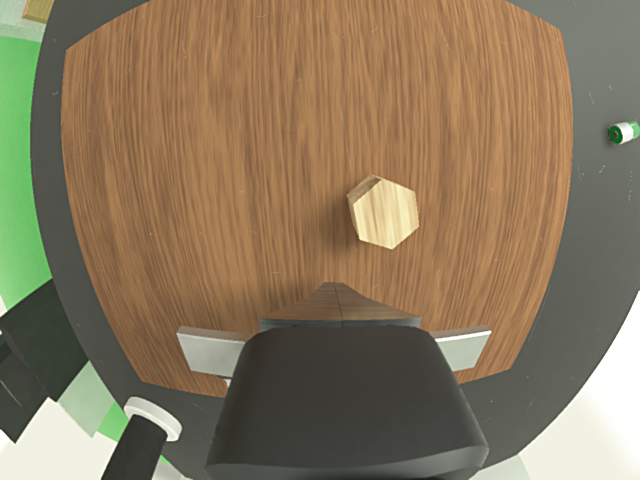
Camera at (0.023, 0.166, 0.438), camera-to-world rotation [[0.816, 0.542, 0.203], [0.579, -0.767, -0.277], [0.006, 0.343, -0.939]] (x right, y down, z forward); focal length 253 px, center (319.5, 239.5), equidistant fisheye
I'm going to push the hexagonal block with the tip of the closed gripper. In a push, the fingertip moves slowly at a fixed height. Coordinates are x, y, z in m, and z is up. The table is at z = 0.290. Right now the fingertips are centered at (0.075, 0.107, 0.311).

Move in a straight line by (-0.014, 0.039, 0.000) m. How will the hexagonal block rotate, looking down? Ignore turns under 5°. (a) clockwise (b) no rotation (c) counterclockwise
a

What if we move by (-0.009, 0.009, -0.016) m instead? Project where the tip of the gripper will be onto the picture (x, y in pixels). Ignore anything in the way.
(327, 259)

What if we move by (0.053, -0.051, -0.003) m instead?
(348, 367)

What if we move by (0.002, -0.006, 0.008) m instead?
(329, 306)

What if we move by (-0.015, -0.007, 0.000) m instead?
(305, 285)

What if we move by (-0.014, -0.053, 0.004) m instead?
(266, 338)

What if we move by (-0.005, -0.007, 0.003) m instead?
(319, 296)
